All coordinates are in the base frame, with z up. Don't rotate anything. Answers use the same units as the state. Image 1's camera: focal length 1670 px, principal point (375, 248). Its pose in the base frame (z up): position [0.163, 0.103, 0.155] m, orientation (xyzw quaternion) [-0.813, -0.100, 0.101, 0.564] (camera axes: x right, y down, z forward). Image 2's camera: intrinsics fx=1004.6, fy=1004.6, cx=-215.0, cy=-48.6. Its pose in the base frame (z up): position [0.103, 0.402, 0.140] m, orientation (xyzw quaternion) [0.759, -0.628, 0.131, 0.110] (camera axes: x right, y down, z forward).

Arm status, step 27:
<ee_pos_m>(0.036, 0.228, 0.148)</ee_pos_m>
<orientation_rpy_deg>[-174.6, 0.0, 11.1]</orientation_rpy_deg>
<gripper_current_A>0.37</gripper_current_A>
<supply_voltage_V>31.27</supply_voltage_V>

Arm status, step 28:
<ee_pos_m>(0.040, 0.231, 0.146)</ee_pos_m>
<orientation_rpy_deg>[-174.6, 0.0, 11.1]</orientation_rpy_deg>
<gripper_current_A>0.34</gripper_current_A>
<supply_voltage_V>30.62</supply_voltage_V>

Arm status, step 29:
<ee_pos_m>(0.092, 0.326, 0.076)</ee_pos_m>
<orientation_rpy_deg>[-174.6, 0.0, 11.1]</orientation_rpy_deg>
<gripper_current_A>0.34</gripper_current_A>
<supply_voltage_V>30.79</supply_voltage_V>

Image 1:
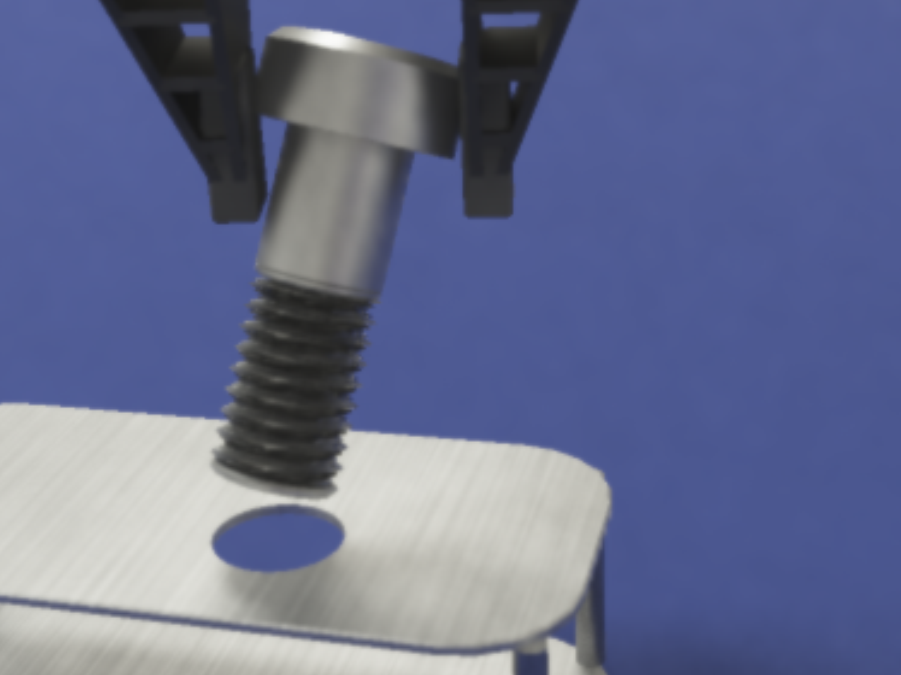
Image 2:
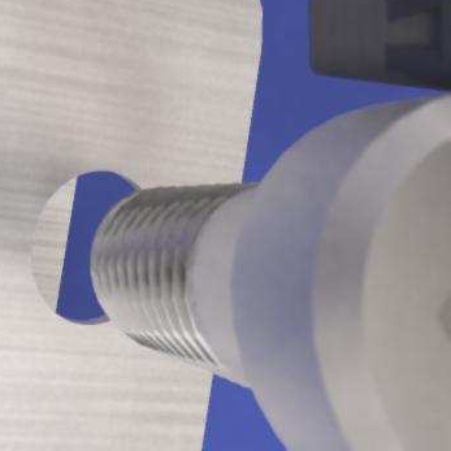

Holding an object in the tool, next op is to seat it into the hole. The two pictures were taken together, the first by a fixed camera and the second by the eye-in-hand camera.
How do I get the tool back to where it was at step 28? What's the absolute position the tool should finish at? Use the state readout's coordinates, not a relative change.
(0.040, 0.231, 0.146)
